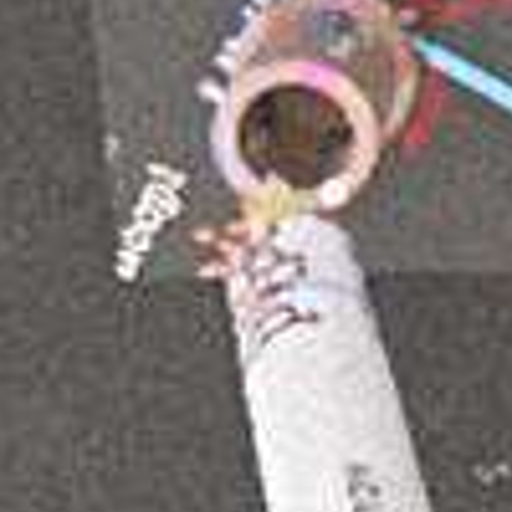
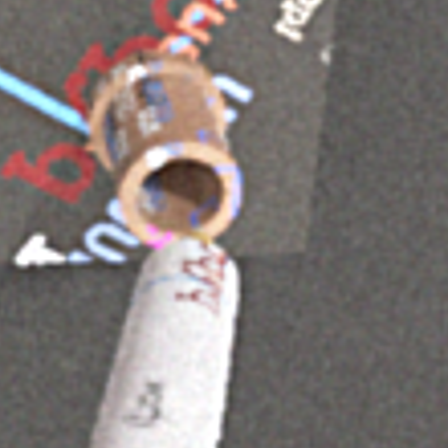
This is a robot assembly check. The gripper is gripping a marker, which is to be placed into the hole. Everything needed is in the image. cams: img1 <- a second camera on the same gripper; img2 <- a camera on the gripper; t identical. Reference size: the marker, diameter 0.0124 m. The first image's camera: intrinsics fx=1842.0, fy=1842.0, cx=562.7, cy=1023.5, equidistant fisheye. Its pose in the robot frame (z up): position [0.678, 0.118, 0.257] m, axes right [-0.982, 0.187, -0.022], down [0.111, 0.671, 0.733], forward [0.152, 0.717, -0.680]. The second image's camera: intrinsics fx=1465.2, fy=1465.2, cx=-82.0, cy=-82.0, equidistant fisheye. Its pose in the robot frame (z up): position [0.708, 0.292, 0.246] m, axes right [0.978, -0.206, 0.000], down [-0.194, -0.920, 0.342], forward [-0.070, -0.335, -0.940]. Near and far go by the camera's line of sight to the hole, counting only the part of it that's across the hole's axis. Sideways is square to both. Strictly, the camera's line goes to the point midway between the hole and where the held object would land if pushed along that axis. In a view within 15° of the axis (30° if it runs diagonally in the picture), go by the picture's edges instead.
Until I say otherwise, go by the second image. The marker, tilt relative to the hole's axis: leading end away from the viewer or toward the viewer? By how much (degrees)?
14 degrees away
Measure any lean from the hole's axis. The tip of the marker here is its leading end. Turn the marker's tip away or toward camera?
toward
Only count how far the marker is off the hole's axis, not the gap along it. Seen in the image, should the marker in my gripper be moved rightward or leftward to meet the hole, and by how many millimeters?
Leftward, 1 mm
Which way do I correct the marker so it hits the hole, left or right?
left
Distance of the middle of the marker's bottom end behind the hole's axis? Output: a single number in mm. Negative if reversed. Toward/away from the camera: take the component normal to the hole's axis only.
-1
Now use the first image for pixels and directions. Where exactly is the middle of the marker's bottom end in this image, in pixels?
x=272, y=179
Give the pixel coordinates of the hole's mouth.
x=294, y=138
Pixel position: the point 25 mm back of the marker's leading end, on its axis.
x=302, y=309
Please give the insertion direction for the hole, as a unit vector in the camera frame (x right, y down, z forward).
[0.02, -0.73, 0.68]
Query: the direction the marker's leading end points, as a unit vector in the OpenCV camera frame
[-0.23, -0.82, 0.53]
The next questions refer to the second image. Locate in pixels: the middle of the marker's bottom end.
x=198, y=229
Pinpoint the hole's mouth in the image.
x=180, y=196
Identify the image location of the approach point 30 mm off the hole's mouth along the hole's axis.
x=217, y=316
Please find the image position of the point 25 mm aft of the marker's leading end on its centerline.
x=183, y=306
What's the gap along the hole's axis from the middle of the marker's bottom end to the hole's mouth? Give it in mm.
10 mm
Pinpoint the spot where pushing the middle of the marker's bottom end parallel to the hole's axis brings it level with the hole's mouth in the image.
x=186, y=191
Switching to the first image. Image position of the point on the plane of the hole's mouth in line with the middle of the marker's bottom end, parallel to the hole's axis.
x=287, y=145
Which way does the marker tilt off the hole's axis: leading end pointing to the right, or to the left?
Left
